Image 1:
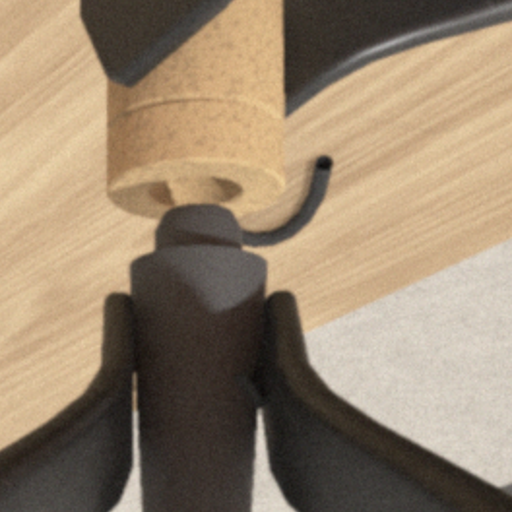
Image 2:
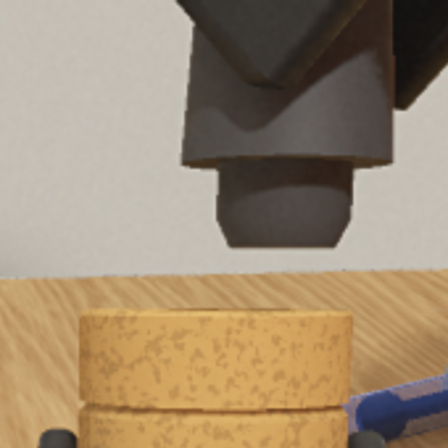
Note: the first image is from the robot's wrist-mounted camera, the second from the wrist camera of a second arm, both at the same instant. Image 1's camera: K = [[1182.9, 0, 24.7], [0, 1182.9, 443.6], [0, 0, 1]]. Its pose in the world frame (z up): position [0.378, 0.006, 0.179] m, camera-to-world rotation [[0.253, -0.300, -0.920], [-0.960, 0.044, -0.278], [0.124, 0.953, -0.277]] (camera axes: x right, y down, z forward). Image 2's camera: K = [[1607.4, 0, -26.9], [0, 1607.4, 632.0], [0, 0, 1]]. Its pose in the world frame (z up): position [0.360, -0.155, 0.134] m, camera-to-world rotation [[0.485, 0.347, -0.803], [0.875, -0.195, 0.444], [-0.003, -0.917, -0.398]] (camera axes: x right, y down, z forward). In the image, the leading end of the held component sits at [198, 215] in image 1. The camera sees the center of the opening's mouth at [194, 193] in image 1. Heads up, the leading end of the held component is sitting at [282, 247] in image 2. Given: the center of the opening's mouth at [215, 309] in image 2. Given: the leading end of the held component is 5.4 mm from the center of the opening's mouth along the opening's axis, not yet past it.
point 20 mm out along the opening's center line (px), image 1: [195, 332]
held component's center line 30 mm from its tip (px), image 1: [196, 436]
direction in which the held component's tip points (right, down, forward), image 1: [0.03, -0.99, 0.14]
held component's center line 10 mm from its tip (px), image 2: [287, 130]
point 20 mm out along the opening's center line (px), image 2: [222, 81]
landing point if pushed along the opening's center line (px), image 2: [279, 310]
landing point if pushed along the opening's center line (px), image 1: [197, 176]
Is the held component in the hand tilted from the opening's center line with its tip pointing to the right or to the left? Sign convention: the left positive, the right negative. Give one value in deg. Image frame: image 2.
0.3
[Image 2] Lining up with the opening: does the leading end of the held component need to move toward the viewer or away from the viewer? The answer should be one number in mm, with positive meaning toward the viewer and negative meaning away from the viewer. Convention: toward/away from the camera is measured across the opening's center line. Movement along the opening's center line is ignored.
-3.6
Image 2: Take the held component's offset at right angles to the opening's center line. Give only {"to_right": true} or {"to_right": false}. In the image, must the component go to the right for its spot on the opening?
{"to_right": false}
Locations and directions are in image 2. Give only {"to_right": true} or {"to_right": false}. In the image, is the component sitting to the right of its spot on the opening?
{"to_right": true}
